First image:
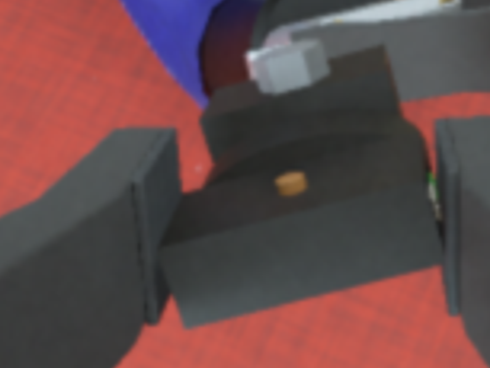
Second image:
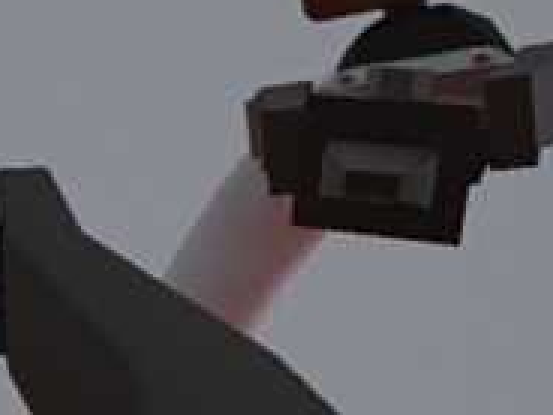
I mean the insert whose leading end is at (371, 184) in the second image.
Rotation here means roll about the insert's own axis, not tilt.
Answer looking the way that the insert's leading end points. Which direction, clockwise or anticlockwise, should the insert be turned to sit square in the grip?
clockwise

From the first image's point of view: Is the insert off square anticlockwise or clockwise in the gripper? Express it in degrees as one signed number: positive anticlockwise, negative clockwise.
+13

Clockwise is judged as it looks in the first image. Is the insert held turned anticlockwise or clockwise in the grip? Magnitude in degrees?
anticlockwise, 13°

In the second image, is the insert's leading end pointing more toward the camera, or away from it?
toward
